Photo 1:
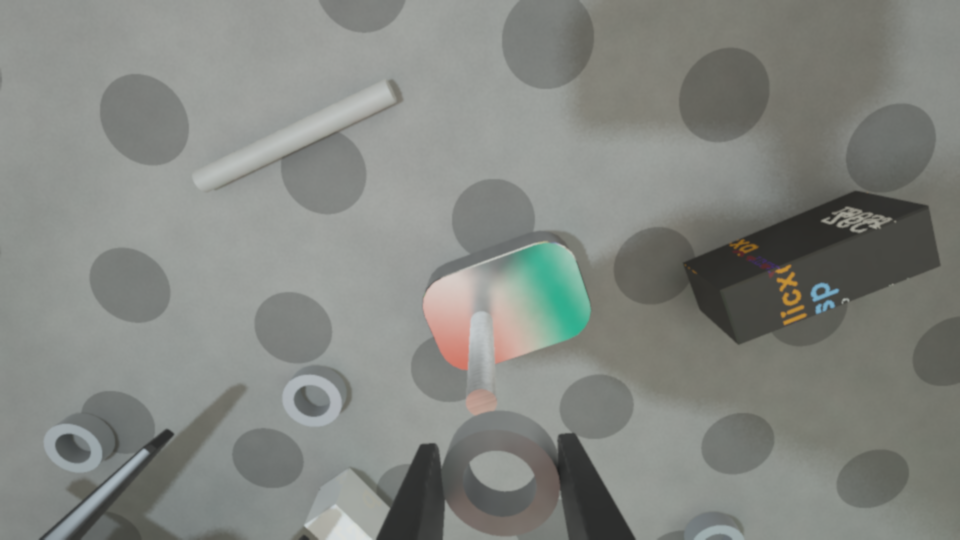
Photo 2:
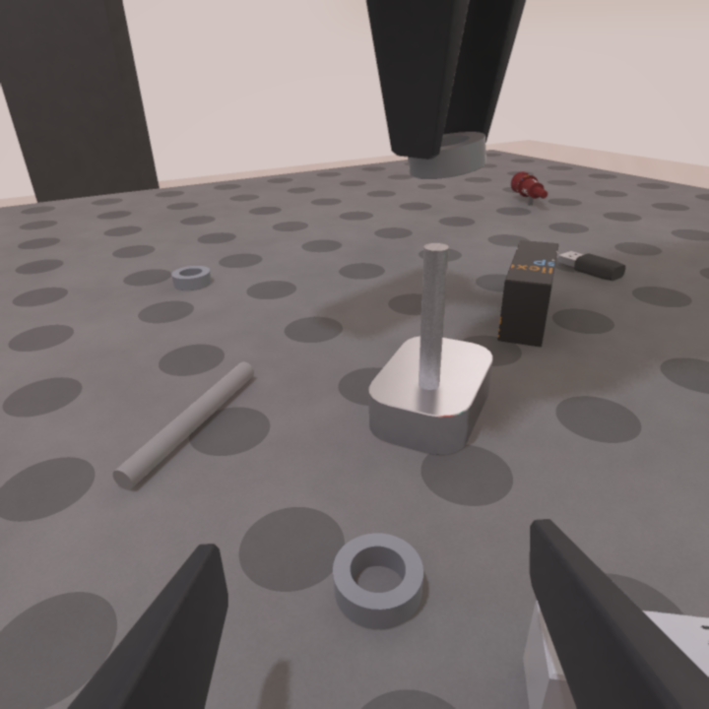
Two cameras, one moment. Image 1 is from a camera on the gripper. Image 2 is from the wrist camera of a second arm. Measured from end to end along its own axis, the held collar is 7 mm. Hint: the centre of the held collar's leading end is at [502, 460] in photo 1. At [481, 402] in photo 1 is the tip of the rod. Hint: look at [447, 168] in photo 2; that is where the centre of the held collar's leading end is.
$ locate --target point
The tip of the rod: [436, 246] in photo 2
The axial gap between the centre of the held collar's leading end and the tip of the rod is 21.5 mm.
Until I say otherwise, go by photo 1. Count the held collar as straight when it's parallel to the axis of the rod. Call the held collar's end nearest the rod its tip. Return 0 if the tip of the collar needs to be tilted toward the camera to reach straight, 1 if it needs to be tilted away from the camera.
0

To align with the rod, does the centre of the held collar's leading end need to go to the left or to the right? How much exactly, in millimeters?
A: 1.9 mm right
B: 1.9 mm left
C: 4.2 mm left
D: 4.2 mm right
C

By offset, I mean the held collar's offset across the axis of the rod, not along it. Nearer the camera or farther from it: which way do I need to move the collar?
Farther from it.

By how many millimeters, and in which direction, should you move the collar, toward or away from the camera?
0.6 mm away from the camera

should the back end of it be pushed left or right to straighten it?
right

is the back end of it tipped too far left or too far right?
left
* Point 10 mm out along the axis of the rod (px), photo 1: [481, 428]
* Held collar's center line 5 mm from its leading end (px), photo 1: [500, 476]
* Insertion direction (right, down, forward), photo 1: [0.01, -0.30, 0.95]
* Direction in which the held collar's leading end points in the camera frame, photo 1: [0.13, -0.21, 0.97]
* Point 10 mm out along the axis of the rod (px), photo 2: [438, 212]
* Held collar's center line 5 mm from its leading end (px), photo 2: [445, 150]
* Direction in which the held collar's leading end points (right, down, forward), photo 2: [0.18, 0.85, 0.50]
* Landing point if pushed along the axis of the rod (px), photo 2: [443, 243]
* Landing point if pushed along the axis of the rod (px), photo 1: [499, 400]

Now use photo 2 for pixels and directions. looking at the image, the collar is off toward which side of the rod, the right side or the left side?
the right side

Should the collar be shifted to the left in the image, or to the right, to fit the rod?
It should be shifted to the left.

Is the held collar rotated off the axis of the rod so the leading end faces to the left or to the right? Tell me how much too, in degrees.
Right, 8 degrees

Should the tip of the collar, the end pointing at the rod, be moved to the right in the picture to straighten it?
No
